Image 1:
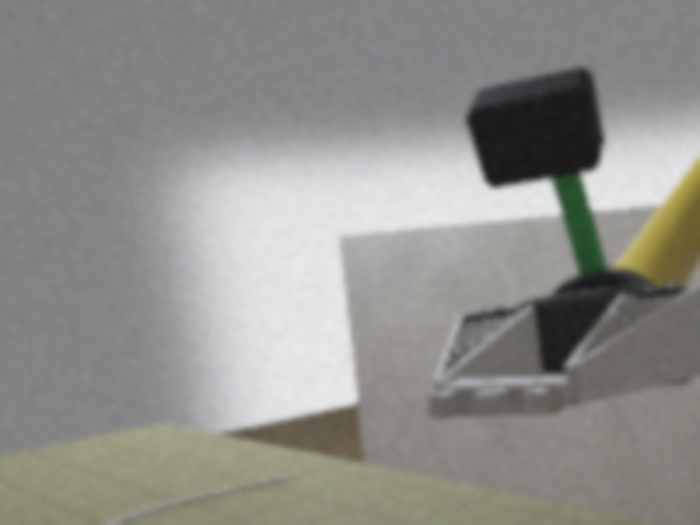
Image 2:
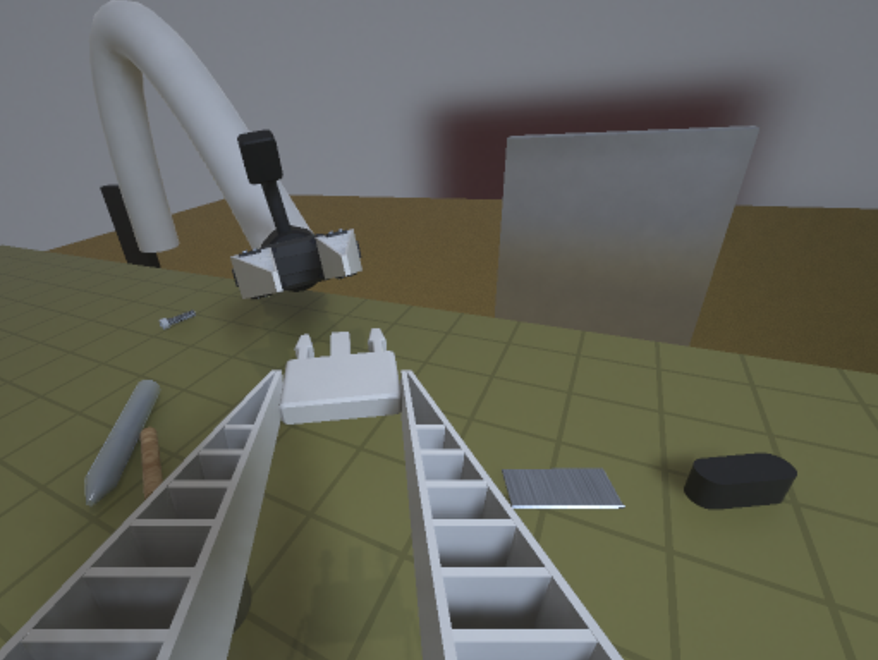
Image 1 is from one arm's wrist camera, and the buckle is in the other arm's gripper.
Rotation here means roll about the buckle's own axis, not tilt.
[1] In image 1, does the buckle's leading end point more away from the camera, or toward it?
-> Toward

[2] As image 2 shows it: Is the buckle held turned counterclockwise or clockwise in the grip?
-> Counterclockwise

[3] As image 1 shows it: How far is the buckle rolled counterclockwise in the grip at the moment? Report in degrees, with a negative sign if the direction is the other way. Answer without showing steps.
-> -4
